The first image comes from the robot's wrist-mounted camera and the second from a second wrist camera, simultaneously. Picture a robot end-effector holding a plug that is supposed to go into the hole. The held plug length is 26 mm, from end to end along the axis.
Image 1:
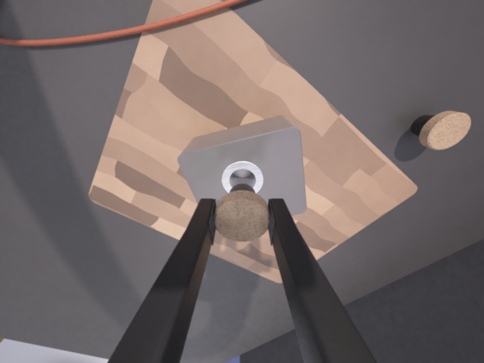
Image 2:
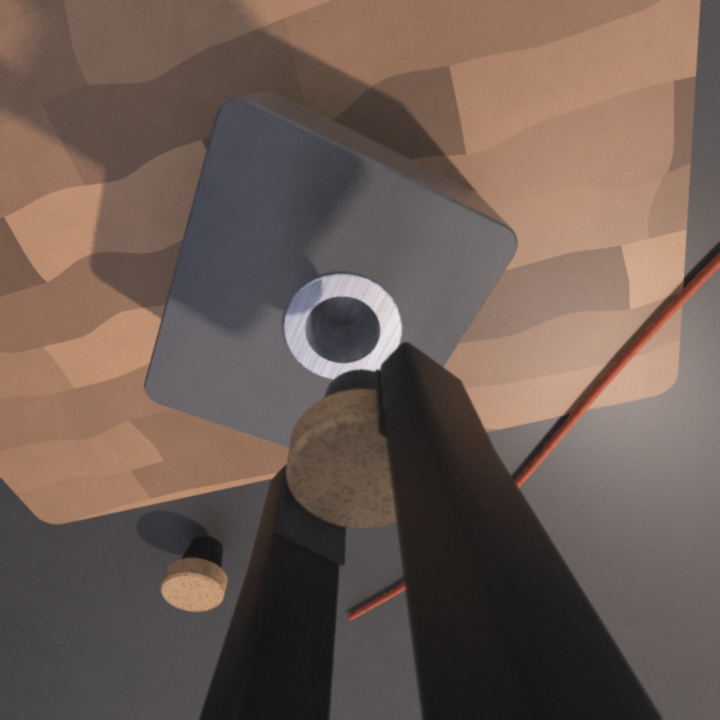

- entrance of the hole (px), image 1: (242, 180)
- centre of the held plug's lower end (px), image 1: (242, 194)
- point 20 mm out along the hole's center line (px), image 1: (242, 195)
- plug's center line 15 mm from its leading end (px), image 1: (242, 210)
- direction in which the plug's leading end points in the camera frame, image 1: [0.01, -0.50, 0.87]
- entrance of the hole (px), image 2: (342, 331)
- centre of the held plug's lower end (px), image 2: (360, 399)
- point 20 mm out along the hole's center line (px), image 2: (340, 368)
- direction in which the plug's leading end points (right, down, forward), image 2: [-0.02, -0.51, 0.86]
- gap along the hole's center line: 27.8 mm
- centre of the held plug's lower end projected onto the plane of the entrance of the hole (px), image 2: (360, 342)
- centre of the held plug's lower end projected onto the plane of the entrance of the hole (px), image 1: (242, 174)
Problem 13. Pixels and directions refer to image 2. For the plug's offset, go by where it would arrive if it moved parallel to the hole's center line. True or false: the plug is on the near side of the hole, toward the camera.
False
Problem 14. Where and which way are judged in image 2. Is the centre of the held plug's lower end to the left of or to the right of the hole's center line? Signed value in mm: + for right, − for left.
5.1
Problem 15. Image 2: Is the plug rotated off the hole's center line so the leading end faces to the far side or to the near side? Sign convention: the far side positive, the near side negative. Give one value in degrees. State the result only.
0
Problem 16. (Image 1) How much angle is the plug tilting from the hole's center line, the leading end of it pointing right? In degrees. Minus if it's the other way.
1
